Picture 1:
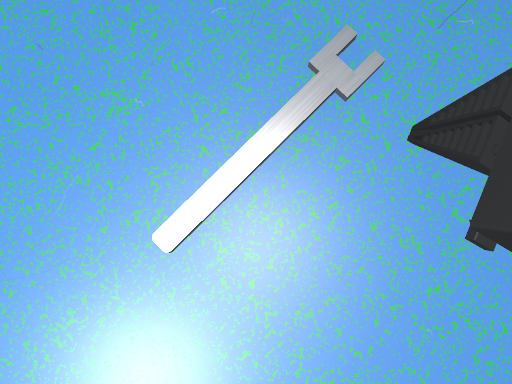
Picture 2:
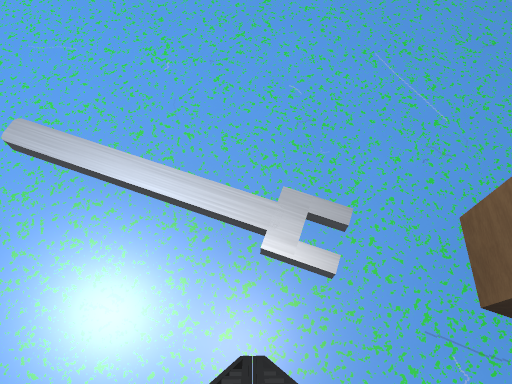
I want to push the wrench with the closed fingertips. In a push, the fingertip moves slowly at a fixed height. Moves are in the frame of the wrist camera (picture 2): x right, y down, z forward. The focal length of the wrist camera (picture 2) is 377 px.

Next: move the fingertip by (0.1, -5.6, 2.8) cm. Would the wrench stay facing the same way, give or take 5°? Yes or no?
No

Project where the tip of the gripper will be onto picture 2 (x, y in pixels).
(255, 199)

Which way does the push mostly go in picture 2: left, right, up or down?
up

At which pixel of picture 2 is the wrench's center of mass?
(181, 189)

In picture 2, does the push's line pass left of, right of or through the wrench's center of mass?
Right of it
